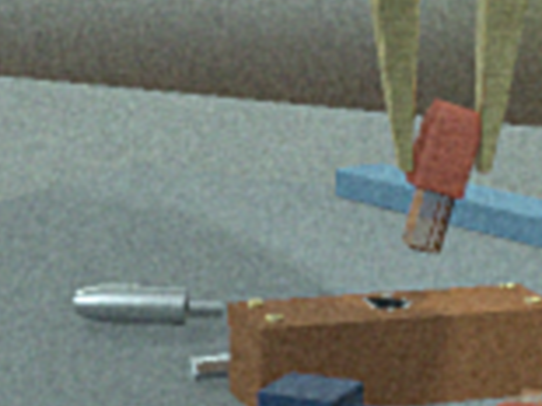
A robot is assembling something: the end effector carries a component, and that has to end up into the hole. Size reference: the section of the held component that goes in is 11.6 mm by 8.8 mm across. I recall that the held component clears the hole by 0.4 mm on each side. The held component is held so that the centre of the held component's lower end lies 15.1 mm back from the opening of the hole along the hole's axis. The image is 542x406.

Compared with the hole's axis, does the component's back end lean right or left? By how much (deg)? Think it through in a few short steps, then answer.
Bottom at [417, 248]
30 mm back along its center line: [449, 132]
If it were straight, that would be at [419, 129]
The difference has a component of 30.4 px right
At about 4.03 px/mm, that's 30.4 / 4.03 = 7.5 mm
Its back end leans asin(7.5 / 30) = 14° that way, so its bottom points left
Answer: 14 degrees right
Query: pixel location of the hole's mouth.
[384, 303]
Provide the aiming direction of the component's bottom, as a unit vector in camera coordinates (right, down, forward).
[-0.28, 0.95, 0.16]
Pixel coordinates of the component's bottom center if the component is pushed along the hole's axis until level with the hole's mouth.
[416, 306]
